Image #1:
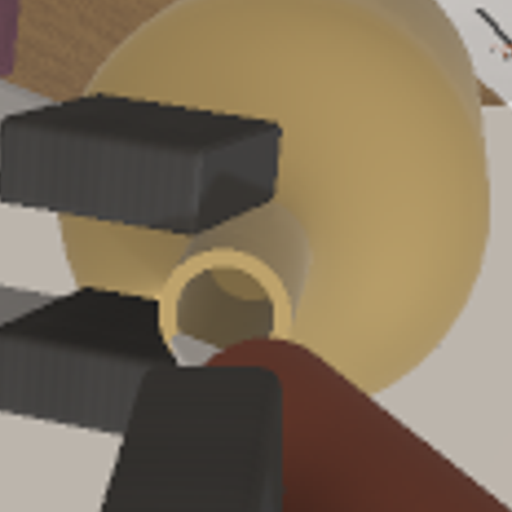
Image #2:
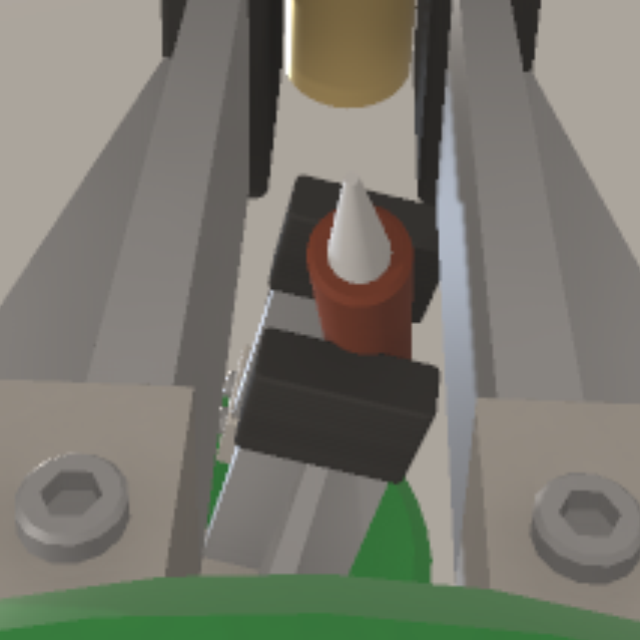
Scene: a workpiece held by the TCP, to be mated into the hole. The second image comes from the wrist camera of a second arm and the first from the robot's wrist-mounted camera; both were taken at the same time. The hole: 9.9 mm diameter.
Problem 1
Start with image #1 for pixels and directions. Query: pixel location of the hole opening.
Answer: (224, 315)

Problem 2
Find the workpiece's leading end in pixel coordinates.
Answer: (179, 342)

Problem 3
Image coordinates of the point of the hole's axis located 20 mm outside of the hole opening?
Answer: (202, 365)

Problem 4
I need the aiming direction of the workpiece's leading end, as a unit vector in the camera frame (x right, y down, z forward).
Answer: [-0.30, -0.32, 0.90]

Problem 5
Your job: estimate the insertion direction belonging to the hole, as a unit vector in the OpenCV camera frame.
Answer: [0.03, -0.34, 0.94]

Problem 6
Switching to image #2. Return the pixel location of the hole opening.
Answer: (348, 61)

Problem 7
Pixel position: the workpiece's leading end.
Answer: (351, 178)

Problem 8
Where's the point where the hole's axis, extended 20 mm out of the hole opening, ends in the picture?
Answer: (343, 179)

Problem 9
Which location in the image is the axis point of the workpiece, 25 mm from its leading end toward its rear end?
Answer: (358, 243)

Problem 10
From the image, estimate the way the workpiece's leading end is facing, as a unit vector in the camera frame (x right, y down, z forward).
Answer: [-0.03, -0.46, -0.89]

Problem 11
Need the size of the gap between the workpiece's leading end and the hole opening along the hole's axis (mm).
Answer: 16 mm

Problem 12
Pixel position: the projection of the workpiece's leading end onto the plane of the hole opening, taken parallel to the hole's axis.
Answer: (356, 79)

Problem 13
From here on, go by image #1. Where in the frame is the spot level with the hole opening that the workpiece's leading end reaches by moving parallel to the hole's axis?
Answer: (199, 303)

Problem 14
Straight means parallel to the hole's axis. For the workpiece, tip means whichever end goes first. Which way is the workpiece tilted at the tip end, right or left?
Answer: Left

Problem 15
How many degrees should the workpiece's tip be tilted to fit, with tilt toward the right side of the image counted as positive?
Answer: 19.4°

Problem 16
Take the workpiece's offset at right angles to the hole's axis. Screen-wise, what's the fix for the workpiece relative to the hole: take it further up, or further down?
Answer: Take it further down on the screen.

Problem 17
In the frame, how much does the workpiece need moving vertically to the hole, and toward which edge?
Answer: 1 mm, toward the bottom edge

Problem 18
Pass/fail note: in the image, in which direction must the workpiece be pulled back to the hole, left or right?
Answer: Right
